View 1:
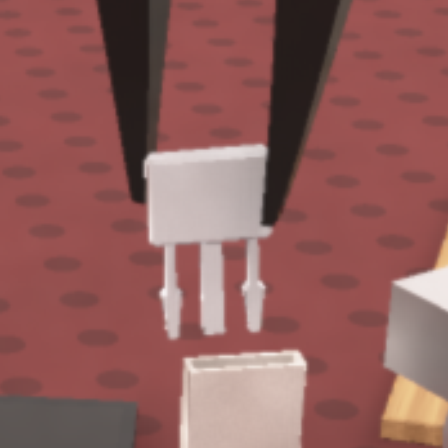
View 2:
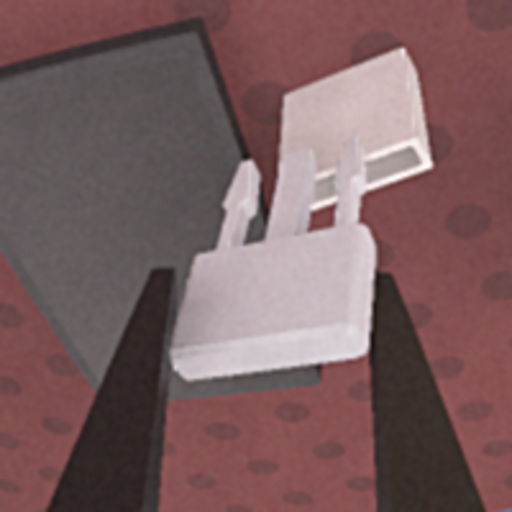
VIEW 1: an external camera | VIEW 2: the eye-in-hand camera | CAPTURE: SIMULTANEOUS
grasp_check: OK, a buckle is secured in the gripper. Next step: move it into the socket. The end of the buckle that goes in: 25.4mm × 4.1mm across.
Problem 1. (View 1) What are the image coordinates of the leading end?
[213, 331]
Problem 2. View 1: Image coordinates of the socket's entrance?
[244, 361]
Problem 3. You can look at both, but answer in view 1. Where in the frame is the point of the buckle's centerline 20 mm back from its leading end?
[210, 256]
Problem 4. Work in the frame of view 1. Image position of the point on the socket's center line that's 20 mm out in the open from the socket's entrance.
[249, 286]
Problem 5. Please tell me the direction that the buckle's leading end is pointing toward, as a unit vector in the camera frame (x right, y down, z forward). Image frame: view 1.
[0.08, 0.90, 0.43]
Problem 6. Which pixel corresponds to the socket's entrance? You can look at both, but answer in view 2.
[353, 178]
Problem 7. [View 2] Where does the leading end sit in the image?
[301, 158]
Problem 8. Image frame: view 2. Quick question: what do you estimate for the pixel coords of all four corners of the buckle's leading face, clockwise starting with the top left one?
[239, 162], [357, 135], [364, 153], [248, 179]
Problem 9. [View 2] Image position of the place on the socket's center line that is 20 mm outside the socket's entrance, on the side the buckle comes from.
[356, 252]
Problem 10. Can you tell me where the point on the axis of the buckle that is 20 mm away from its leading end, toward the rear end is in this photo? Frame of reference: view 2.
[287, 231]
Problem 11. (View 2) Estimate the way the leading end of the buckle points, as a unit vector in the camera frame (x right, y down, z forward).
[0.15, -0.70, 0.70]
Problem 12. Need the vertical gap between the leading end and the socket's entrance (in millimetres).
3
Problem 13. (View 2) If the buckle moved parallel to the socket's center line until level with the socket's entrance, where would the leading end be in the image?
[301, 146]
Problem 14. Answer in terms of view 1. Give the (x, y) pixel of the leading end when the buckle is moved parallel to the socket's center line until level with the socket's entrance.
[213, 343]
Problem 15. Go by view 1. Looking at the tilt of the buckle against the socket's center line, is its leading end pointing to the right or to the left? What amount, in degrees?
4.9° right
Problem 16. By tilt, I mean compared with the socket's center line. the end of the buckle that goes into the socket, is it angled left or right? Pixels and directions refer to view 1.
right
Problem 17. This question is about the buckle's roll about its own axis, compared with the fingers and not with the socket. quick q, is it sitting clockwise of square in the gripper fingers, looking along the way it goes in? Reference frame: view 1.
no
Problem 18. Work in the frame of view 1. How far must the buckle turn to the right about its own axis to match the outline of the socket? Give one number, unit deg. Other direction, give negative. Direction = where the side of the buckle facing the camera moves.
6.6
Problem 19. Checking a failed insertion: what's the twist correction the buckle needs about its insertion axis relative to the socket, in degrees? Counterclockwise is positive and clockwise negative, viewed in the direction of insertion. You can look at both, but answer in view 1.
6.6°
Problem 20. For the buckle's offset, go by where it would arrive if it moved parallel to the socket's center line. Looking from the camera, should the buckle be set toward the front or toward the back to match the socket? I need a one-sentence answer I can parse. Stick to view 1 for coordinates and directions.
It should be set toward the front.
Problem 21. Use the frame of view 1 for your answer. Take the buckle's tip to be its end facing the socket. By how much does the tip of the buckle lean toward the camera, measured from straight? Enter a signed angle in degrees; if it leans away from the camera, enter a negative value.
2.1°
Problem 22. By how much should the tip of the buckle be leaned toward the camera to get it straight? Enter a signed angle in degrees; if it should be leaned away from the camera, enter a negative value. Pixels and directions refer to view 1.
-2.1°
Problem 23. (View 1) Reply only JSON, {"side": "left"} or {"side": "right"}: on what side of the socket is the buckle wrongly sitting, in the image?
{"side": "left"}
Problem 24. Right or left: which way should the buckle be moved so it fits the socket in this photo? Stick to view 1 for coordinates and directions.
right
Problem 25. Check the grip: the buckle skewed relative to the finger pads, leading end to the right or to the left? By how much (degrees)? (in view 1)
7.4° right
